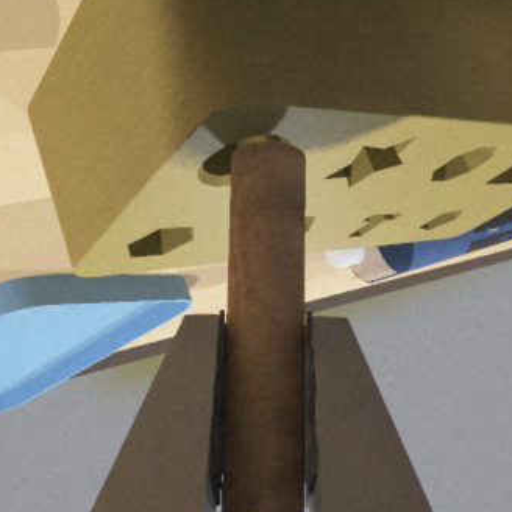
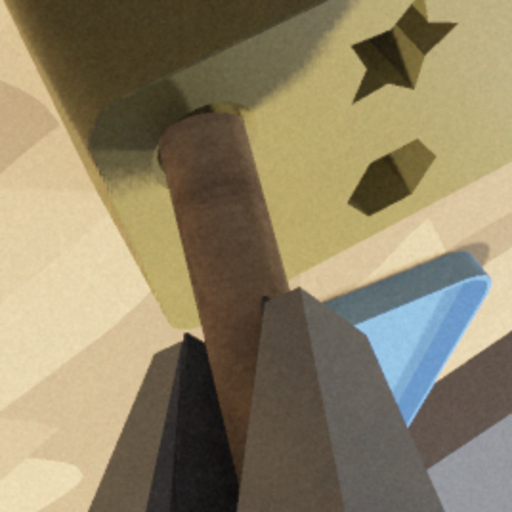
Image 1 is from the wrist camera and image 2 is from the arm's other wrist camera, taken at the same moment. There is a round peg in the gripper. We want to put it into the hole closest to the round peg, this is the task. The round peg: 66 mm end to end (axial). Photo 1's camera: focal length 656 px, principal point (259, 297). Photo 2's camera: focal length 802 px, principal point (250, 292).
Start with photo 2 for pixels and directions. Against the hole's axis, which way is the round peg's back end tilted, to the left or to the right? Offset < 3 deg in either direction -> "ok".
left

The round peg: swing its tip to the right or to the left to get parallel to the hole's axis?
left

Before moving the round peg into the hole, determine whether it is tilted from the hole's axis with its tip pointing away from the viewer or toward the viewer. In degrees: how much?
toward, 10 deg

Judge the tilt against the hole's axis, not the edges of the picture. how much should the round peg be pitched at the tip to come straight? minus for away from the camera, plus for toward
-10°

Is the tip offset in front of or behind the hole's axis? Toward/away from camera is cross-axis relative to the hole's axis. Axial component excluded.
in front

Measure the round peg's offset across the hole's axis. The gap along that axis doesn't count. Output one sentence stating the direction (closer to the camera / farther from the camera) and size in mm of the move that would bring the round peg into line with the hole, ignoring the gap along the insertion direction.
Move it 7.9 mm farther from the camera.
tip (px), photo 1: (268, 157)
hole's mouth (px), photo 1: (244, 162)
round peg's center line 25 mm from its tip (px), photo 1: (266, 285)
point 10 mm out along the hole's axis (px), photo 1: (260, 205)
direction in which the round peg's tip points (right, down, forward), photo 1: [0.02, -0.98, 0.20]
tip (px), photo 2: (201, 136)
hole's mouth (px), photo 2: (205, 148)
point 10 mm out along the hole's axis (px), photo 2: (232, 189)
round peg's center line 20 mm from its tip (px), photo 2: (231, 251)
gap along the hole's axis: 3.8 mm
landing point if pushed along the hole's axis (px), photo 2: (191, 121)
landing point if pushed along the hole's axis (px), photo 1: (261, 140)
